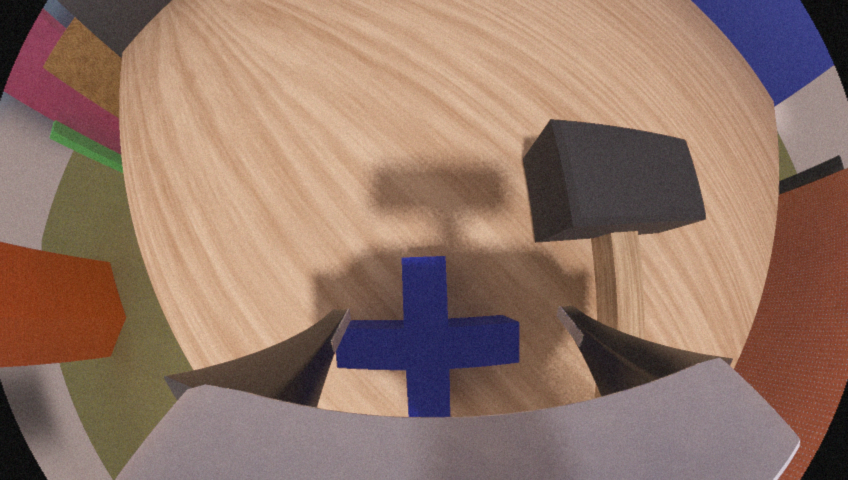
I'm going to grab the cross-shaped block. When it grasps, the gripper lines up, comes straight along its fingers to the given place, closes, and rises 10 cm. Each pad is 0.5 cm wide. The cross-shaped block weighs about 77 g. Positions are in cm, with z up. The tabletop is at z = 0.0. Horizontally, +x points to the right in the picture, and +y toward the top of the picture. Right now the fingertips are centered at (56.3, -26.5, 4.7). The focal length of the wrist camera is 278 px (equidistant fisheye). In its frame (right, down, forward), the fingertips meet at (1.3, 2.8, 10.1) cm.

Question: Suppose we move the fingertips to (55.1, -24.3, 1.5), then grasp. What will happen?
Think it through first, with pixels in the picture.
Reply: Open fingertips: (346, 262) and (508, 262)
Their height above the table: 1.5 cm
Way in: clear.
The fingers overlap it by 1.9 cm from their tips.
Width at the pads: 1.9 cm
Once gripped, the pads press on it head-on.
Weight: about 77 g
Center of mass: (427, 342)
The pads can hold that.
Answer: It's held firmly, and lifts cleanly.

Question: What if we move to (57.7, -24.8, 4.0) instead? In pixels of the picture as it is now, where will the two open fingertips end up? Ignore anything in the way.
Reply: (387, 270) and (576, 268)

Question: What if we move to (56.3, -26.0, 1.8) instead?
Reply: (367, 297) and (533, 296)
